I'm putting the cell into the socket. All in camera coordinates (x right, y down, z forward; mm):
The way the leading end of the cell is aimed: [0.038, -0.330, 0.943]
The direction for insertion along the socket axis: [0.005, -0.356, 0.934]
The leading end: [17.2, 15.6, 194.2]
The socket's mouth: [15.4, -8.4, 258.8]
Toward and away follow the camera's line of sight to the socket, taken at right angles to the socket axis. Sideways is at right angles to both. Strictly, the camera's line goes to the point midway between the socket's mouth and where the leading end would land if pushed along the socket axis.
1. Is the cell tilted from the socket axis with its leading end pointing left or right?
Right
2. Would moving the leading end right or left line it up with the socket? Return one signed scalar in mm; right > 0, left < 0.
-2.2
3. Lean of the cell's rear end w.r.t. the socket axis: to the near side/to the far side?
Near side
